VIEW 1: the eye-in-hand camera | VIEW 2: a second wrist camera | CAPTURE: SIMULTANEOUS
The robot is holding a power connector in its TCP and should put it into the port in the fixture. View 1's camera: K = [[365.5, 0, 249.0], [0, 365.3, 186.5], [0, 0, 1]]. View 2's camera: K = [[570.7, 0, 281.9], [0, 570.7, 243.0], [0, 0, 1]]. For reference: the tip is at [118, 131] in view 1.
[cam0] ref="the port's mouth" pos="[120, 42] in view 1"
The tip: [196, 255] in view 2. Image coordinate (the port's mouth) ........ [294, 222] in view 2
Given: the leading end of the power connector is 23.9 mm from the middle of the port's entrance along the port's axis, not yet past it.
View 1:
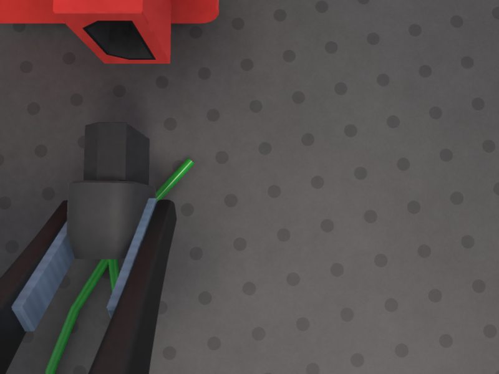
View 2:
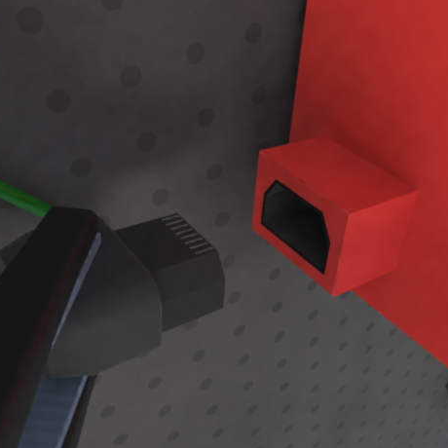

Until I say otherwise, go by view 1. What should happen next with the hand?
It's lined up and straight, so push it straight in.
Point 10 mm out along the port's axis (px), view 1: [119, 79]
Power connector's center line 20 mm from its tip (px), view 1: [116, 207]
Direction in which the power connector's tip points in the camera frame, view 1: [0.00, -1.00, 0.07]
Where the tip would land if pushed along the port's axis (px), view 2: [294, 222]
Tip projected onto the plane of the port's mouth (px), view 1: [120, 42]
